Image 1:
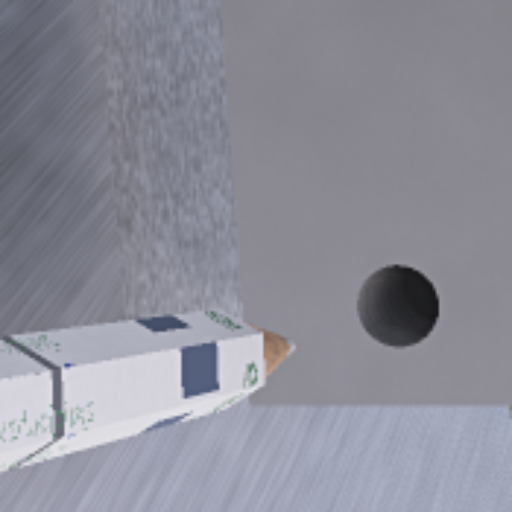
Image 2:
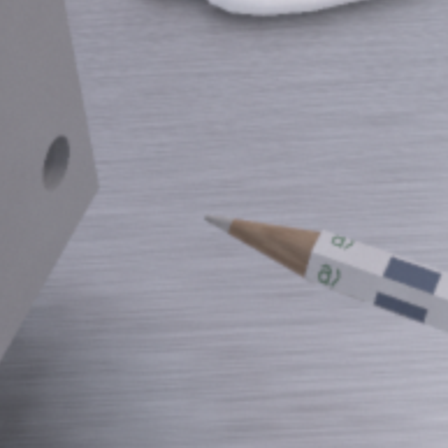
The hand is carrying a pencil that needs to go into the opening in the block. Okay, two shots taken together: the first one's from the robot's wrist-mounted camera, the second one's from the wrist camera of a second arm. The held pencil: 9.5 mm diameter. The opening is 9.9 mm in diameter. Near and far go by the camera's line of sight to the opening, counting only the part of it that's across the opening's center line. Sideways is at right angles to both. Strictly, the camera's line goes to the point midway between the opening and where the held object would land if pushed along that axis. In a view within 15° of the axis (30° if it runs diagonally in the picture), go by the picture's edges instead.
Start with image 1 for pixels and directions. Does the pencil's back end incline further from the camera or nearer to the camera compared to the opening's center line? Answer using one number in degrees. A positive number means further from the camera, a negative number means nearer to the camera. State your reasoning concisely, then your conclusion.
Leading end at (291, 345)
50 mm back along its center line: (75, 389)
If it were straight, that would be at (77, 449)
The difference has a component of 23.2 px nearer to the camera
At about 11.39 px/mm, that's 23.2 / 11.39 = 2.0 mm
Its back end leans asin(2.0 / 50) = 2° that way, so its leading end points further from the camera
Answer: -2

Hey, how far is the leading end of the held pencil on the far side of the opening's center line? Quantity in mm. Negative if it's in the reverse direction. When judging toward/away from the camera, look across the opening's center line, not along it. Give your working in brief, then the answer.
Image 1: leading end at (291, 345), opening at (397, 306)
Image 2: leading end at (205, 217), opening at (56, 163)
Let g be the gap along the axis, d the offset away from image 1's camera, and s the offset downward in image 1
s ≈ -1.4 mm
In image 1 it looks 11.5 mm out along the axis: 0.3 g + 0.96 d + 0.01 s = 11.5
In image 2 it looks 26.1 mm out along the axis: 0.91 g + 0.39 d + 0.09 s = 26.1
Solving: g = 27.3 mm, d = 3.4 mm
Answer: +3.4

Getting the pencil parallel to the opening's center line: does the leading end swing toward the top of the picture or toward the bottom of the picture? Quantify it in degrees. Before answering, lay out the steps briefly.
Leading end at (291, 345)
50 mm back along its center line: (75, 389)
If it were straight, that would be at (77, 449)
The difference has a component of 54.4 px toward the top of the picture
At about 13.04 px/mm, that's 54.4 / 13.04 = 4.2 mm
Its back end leans asin(4.2 / 50) = 5° that way, so its leading end points toward the bottom of the picture
Answer: 5° up

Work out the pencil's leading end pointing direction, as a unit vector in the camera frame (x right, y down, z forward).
[0.45, -0.09, 0.89]

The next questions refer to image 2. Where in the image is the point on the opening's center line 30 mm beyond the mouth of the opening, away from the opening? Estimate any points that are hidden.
(221, 207)

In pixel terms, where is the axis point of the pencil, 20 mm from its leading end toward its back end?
(318, 257)

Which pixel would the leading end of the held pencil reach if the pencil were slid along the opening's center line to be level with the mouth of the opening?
(60, 177)

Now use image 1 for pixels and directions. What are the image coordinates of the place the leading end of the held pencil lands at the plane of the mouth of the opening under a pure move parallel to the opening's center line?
(365, 309)

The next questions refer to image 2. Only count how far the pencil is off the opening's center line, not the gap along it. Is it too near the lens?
No

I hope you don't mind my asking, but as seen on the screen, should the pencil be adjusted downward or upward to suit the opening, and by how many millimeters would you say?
Upward, 2.2 mm

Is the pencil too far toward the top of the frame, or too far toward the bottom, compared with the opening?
Too far toward the bottom
